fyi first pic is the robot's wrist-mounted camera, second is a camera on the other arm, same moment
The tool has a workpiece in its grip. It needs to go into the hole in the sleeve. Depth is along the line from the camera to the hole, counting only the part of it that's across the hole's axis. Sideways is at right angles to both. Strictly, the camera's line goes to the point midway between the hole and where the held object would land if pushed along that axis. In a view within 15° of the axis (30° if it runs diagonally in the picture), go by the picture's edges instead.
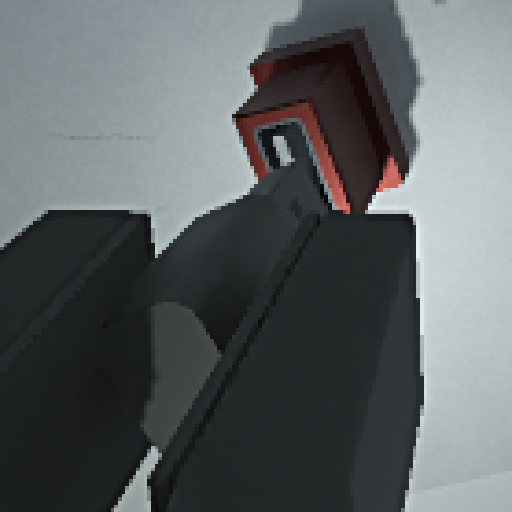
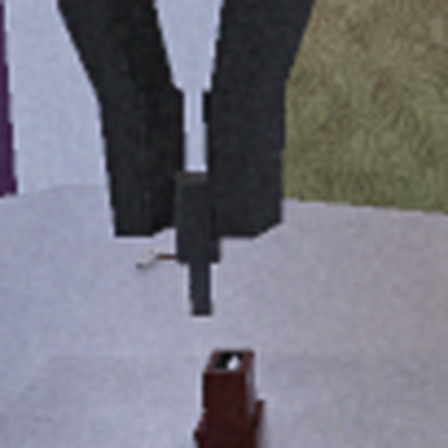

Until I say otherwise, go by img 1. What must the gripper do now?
Swing the workpiece's rear end 3° to the right, pivoting on its tip. Twist it 11° clockwise, as seen from its rear end. Shift the workpiece 3.6 mm to the left and 4.3 mm further from the camera. Then push it straight in.

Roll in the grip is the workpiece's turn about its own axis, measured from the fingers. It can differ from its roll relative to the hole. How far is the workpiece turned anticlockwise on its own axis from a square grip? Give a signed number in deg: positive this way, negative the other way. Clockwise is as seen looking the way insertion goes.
26

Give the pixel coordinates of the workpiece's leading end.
(309, 213)

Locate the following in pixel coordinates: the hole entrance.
(296, 173)

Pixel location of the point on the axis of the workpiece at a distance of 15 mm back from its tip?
(254, 288)

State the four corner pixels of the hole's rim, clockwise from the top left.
(256, 131), (298, 120), (335, 214), (293, 224)

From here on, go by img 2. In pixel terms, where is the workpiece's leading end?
(200, 308)

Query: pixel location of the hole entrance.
(228, 361)

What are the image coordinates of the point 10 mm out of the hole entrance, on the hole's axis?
(226, 317)

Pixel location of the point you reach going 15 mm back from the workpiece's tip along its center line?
(198, 242)

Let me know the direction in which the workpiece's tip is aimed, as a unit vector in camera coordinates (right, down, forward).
[0.05, 0.95, 0.32]

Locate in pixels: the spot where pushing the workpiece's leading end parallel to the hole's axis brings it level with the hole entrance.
(203, 361)

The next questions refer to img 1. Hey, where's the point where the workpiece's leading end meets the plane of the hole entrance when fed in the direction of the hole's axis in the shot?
(340, 161)
